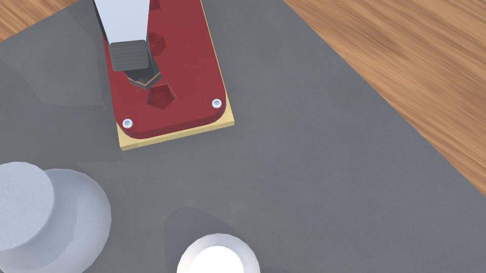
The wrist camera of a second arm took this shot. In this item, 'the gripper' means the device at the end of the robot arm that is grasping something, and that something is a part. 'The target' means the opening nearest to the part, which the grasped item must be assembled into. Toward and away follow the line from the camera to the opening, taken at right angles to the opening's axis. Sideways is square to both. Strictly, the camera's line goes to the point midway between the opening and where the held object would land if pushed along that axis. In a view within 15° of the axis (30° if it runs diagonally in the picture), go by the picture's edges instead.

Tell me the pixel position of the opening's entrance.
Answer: [160, 96]
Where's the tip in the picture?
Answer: [145, 77]
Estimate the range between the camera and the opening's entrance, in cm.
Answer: 19.6 cm
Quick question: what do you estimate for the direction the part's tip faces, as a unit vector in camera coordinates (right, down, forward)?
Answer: [0.00, 0.40, 0.91]
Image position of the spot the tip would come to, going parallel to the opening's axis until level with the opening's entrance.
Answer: [153, 96]
